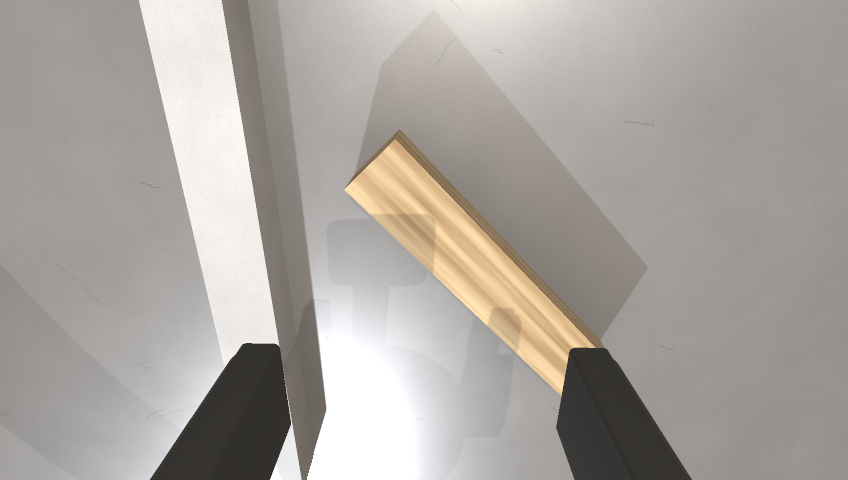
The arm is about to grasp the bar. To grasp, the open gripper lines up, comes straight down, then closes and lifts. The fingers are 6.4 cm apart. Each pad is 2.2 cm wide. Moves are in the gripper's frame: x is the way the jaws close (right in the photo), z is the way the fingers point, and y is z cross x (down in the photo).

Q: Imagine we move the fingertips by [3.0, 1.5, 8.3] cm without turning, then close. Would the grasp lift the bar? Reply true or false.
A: true

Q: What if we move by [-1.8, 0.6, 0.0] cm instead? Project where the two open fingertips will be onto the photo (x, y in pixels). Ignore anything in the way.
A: [215, 404] and [484, 408]

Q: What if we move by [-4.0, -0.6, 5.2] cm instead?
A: [215, 263] and [401, 266]

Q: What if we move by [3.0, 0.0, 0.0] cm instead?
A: [413, 387] and [689, 391]

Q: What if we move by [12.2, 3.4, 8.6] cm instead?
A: [623, 315] and [765, 317]

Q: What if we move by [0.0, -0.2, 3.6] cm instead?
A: [321, 300] and [528, 303]

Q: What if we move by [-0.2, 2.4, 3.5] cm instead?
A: [321, 367] and [514, 369]

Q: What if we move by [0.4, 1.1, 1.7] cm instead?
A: [323, 375] and [552, 378]

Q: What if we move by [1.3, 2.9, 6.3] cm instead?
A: [378, 331] and [538, 333]
